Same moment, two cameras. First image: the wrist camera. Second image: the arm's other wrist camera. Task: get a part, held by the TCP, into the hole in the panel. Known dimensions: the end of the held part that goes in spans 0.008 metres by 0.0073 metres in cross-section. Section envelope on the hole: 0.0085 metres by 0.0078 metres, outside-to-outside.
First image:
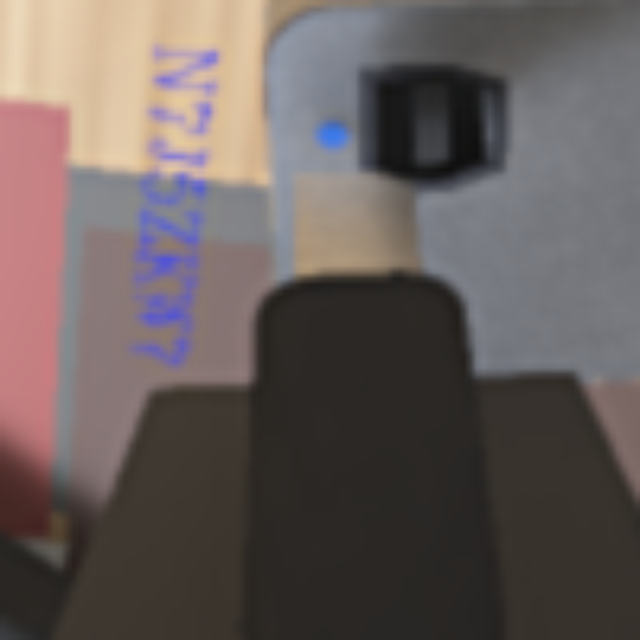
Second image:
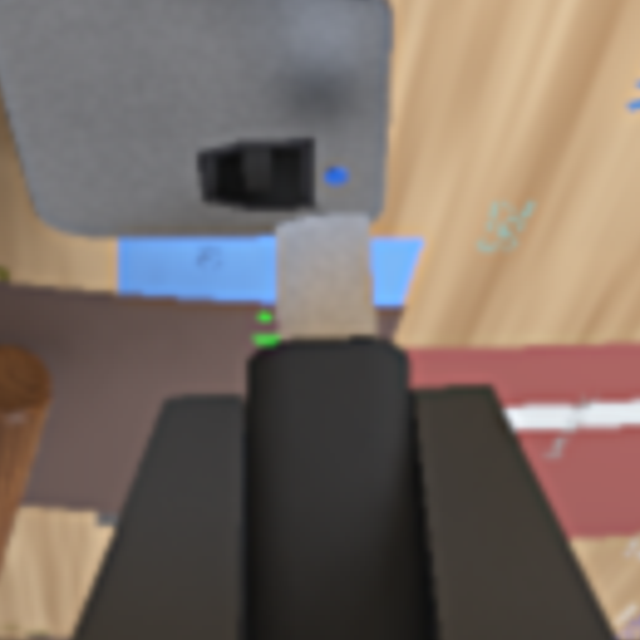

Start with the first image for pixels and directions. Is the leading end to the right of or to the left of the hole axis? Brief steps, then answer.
Leading end at (356, 219), hole at (433, 129)
Gap along the axis ≈ 7.9 mm
Pushed straight in, it lands at (353, 152)
Its miss has a component of 81.7 px to the left
Scale that way ≈ 15.06 px/mm
Offset = 81.7 / 15.06 = 5.4 mm
Answer: Left
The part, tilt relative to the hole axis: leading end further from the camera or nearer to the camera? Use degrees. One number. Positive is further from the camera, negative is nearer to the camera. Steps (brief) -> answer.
If it were straight, the part would be seen about 36° from end-on
It's seen about 36° from end-on
Its back end leans 36 - 36 = 0°
Answer: 0
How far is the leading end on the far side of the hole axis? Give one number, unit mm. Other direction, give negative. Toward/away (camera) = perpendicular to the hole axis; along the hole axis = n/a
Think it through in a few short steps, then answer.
The first image: leading end at (356, 219), hole at (433, 129)
The second image: leading end at (322, 240), hole at (257, 176)
Let g be the gap along the axis, d the offset away from the first image's camera, and s the offset to the right in the first image
s ≈ -5.4 mm
In the first image it looks 5.3 mm out along the axis: 0.55 g + 0.83 d + 0.03 s = 5.3
In the second image it looks 5.3 mm out along the axis: 0.81 g - 0.58 d + 0.06 s = 5.3
Solving: g = 7.9 mm, d = 1.3 mm
Answer: 1.3
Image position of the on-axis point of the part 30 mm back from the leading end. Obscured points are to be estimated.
(371, 559)
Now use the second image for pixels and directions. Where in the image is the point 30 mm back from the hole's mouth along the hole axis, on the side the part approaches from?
(257, 497)
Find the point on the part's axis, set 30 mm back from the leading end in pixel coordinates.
(336, 586)
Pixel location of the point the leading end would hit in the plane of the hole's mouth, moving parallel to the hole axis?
(320, 164)
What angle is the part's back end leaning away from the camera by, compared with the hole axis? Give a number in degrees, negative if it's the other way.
0
